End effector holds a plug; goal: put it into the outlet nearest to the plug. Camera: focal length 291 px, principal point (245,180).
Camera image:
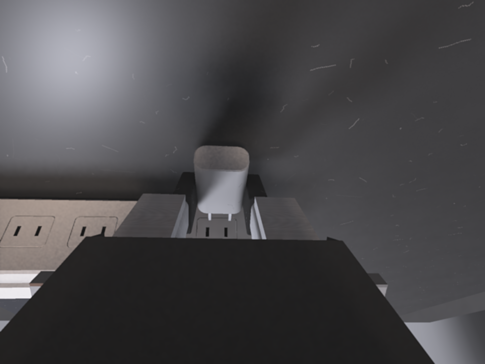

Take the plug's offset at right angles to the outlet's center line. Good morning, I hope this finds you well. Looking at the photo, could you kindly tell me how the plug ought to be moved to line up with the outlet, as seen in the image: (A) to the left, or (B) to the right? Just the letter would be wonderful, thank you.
A

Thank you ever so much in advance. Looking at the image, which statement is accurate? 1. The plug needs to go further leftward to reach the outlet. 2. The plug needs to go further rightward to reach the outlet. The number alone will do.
1

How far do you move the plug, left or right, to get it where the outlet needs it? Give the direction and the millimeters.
1.8 mm left

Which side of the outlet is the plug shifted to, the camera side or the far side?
The far side, 3.5 mm.
